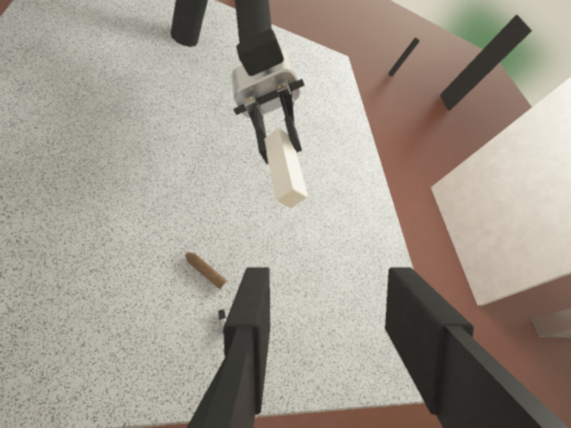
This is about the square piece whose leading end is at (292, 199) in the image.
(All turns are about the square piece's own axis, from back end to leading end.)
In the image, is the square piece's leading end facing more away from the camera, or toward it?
toward

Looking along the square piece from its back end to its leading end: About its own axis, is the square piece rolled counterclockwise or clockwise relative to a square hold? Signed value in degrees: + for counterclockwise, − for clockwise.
-22
